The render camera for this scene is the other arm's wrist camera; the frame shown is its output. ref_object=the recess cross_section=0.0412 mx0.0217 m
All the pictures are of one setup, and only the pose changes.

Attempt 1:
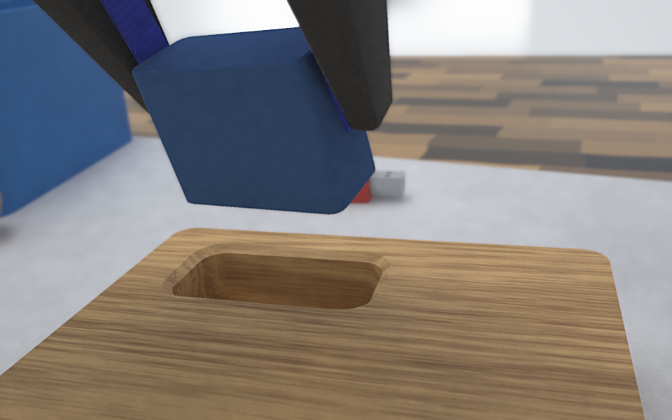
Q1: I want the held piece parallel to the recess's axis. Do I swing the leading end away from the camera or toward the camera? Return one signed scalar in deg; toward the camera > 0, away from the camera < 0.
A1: 9

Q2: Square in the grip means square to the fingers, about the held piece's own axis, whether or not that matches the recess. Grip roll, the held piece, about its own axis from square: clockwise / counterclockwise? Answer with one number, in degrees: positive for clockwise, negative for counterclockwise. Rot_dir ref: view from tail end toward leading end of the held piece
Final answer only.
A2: 0

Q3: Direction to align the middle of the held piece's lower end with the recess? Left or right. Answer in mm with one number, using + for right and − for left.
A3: -2

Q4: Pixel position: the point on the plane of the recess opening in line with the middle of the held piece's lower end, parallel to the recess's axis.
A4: [287, 278]

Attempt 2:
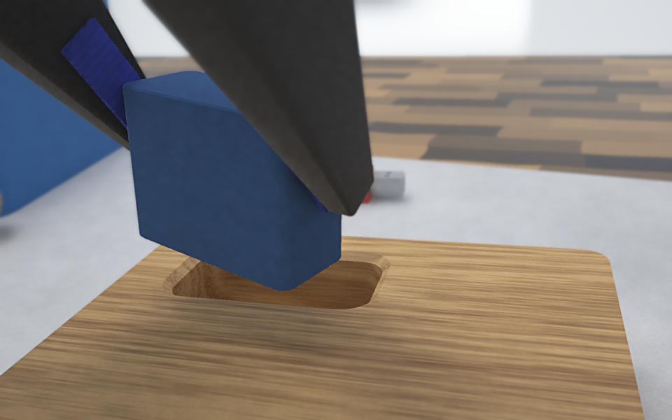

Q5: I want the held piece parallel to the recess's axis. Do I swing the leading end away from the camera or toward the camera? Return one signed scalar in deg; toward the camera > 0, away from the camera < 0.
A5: 2

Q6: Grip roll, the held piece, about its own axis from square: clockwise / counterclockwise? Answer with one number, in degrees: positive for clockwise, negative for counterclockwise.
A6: 2

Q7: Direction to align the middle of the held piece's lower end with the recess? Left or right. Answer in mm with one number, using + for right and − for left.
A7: 7

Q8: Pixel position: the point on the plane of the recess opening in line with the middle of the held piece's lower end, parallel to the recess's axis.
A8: [245, 311]

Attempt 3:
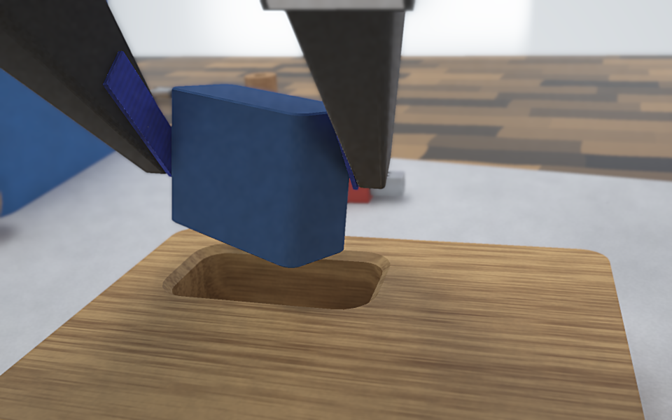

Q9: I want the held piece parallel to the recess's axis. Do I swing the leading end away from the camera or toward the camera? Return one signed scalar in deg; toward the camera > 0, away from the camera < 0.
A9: -3

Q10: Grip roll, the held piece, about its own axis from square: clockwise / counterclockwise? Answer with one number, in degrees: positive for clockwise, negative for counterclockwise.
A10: 25

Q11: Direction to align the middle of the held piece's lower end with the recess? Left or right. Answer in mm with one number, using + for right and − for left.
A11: 4

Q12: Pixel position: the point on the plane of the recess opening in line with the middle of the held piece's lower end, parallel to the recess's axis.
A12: [258, 272]

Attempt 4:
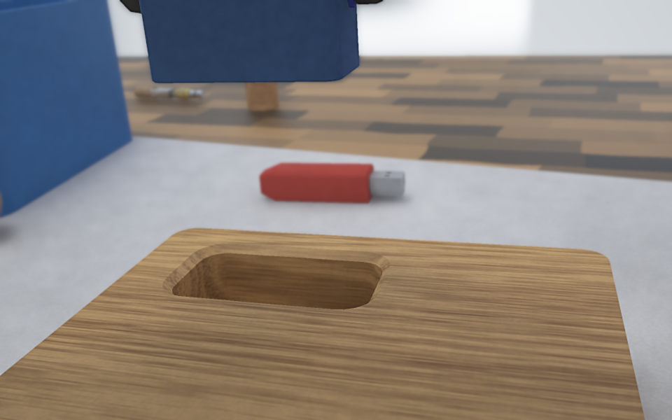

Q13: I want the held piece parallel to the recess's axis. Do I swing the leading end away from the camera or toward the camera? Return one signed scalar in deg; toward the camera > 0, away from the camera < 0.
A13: 0

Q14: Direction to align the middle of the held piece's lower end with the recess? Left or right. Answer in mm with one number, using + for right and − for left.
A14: 0

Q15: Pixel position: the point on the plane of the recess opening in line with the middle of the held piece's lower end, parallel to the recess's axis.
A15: [277, 272]

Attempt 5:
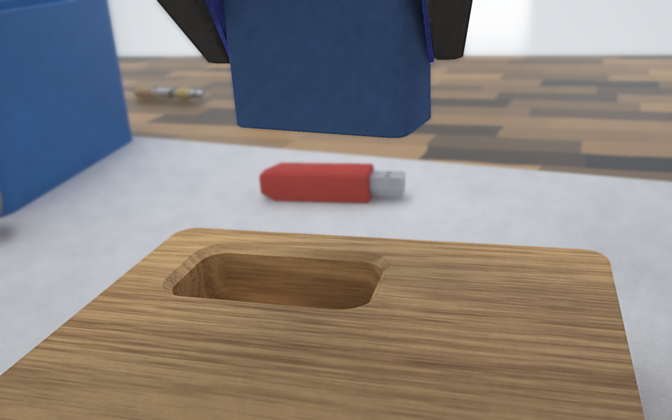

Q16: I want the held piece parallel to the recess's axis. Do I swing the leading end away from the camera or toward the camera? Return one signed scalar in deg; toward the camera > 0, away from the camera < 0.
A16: 0

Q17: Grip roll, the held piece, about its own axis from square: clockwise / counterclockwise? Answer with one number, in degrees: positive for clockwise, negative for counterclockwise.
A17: 11

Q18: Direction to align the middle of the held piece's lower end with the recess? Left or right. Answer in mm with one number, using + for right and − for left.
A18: -13

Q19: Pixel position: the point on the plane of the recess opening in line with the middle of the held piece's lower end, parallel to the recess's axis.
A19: [341, 260]

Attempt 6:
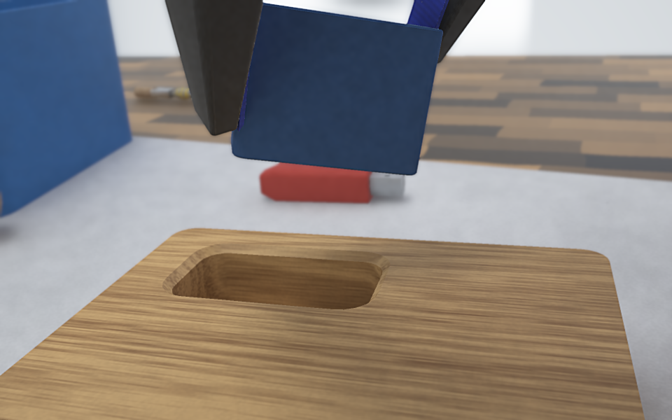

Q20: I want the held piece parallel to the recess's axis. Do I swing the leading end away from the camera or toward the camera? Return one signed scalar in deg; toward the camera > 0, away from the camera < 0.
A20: -3

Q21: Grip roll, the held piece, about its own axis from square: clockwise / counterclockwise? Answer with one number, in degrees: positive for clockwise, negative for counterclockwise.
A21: 23

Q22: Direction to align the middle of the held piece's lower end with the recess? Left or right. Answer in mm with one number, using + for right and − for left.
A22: -11

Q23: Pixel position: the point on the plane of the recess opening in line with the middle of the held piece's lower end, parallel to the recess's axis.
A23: [329, 259]

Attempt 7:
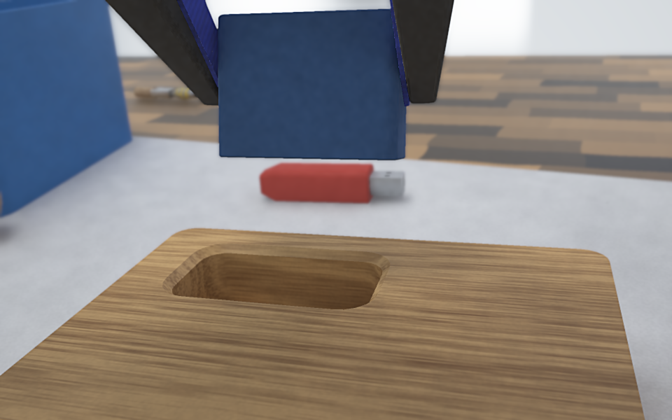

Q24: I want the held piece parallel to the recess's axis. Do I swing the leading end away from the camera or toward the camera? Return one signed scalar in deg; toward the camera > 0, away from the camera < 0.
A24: -15

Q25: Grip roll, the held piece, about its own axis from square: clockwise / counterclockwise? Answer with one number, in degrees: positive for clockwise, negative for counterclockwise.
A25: 0

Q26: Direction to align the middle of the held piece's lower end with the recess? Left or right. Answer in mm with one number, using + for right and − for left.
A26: -9

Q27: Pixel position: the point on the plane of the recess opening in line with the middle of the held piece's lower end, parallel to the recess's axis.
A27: [320, 255]

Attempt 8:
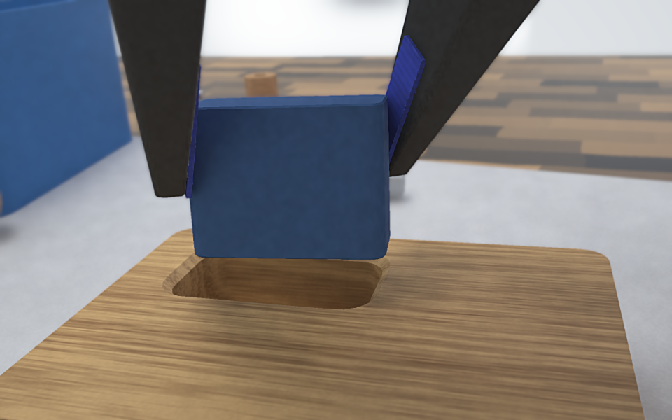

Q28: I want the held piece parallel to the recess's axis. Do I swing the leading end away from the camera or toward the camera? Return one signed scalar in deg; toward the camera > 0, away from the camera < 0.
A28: -6

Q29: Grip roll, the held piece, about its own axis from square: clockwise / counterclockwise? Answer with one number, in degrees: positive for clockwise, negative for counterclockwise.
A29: 30

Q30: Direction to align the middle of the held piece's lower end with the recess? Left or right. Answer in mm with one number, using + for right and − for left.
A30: -4

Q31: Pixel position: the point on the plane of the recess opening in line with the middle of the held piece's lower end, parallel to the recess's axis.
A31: [298, 283]
